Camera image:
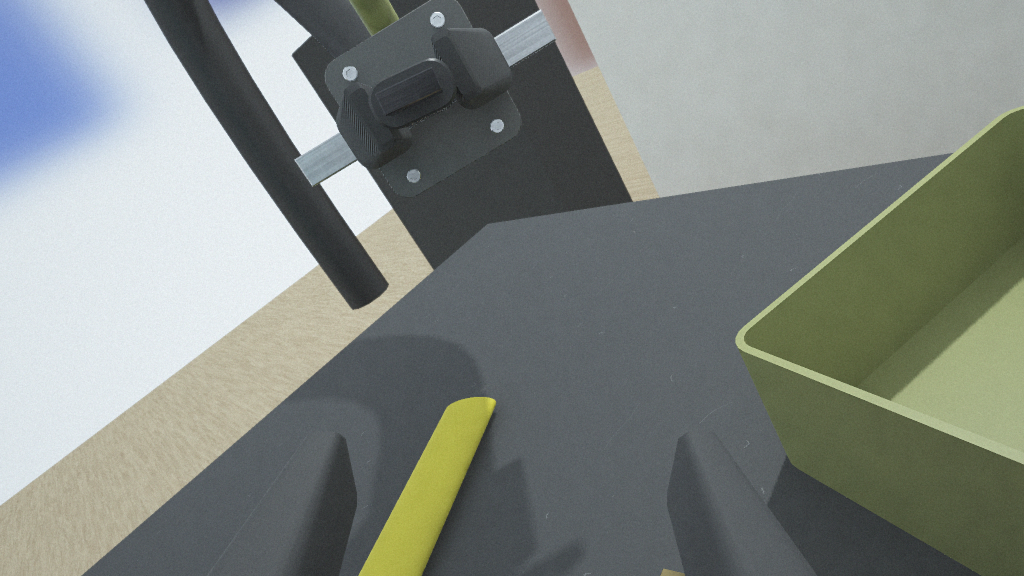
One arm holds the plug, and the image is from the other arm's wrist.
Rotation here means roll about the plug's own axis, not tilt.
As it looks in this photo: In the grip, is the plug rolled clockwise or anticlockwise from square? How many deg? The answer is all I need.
5.7° clockwise
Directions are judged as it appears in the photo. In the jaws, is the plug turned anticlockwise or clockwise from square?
Clockwise
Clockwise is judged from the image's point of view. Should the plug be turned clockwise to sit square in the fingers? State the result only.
No
